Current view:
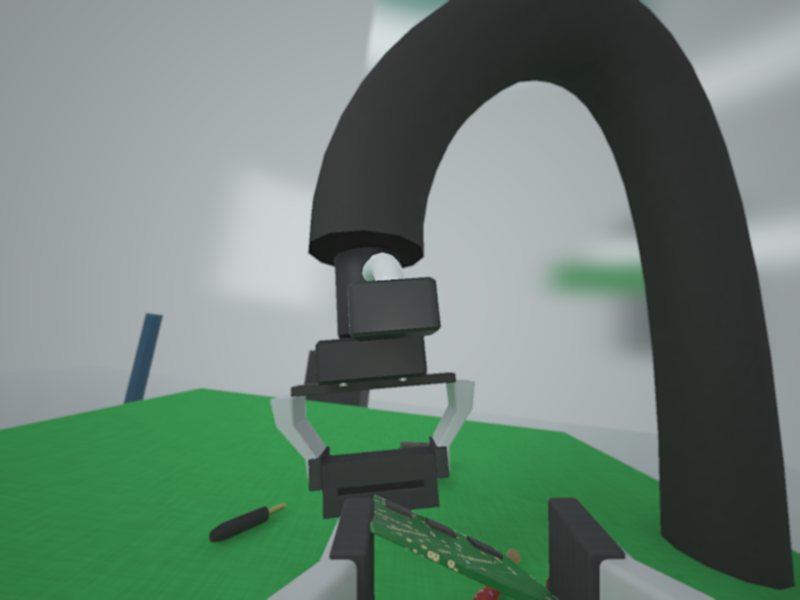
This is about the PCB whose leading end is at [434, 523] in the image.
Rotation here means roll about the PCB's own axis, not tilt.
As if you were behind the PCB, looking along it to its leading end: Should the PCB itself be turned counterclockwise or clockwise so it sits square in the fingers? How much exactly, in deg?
20.9° counterclockwise
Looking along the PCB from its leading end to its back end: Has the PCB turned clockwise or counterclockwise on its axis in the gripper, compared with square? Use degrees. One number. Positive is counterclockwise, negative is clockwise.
20.9
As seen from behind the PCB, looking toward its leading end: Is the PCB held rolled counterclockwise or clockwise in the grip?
Clockwise
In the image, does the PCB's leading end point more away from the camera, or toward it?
Away
